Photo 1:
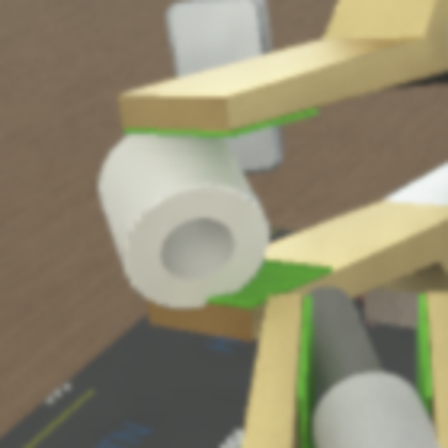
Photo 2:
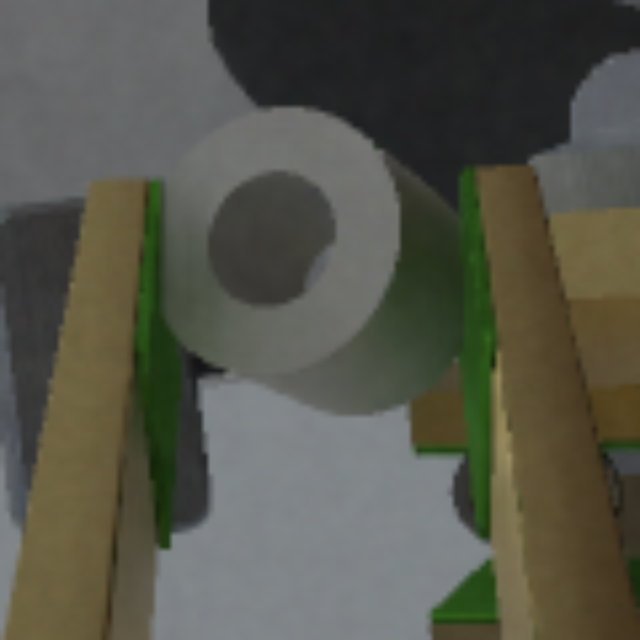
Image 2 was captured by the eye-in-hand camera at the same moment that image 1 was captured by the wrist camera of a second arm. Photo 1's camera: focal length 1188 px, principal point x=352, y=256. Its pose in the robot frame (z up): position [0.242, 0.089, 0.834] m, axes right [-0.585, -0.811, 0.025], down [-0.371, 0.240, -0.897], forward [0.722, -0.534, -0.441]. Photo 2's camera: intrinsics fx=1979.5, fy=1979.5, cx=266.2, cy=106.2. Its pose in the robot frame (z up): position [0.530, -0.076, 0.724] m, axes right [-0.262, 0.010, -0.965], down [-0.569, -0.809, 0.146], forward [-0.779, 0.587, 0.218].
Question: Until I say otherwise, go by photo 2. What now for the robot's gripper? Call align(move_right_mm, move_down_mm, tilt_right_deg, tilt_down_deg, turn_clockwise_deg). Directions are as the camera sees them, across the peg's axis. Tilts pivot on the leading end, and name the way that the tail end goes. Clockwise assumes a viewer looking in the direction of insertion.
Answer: align(11.4, 17.3, 11, 7, 0)
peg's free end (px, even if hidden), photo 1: x=323, y=307
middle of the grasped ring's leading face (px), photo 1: x=198, y=249
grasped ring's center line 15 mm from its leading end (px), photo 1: x=175, y=196
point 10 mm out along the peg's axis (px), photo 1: x=311, y=278
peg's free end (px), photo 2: x=499, y=492
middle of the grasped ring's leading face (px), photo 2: x=361, y=292
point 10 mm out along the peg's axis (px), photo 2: x=486, y=491
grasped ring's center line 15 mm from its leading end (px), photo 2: x=293, y=252
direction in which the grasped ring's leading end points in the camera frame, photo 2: [0.41, 0.30, 0.86]
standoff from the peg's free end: 3 mm
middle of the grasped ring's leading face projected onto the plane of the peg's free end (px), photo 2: x=368, y=296
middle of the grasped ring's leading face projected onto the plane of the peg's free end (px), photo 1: x=199, y=258
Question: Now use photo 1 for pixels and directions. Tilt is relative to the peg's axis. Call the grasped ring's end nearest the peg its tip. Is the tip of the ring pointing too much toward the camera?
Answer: No
